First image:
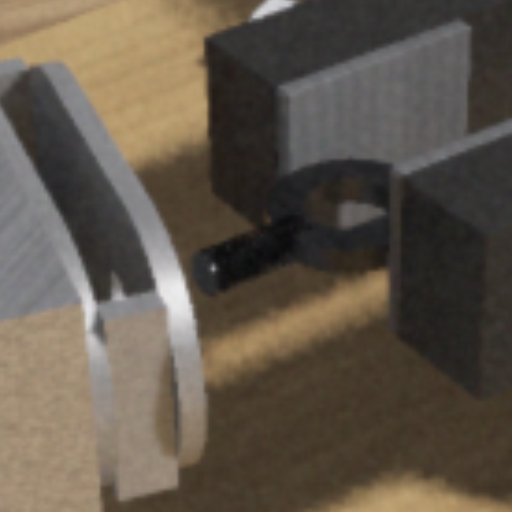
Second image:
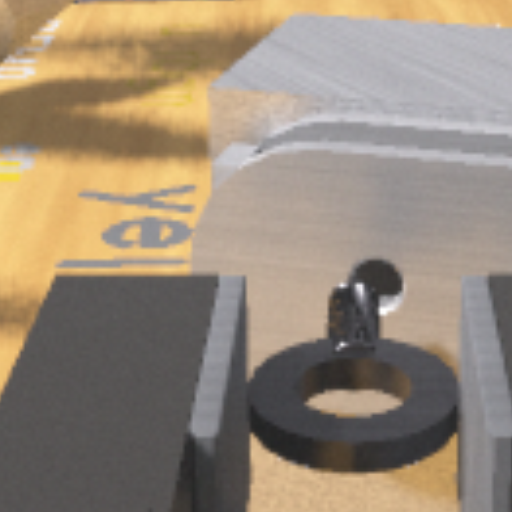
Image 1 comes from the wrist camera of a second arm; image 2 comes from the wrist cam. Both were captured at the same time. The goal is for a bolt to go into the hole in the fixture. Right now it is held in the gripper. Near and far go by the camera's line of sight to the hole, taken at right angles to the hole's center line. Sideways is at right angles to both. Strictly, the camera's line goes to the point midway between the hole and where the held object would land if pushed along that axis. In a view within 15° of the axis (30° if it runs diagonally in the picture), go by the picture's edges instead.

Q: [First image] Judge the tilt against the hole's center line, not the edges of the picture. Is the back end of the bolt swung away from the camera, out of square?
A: Yes
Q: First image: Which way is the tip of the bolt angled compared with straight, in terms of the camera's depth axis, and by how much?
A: Toward the camera, 11.9°
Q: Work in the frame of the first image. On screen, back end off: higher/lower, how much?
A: Higher, 8.3°
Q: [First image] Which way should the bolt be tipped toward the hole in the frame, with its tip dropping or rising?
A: rising
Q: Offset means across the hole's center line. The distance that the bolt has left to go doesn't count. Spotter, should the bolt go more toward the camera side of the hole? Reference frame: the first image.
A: No
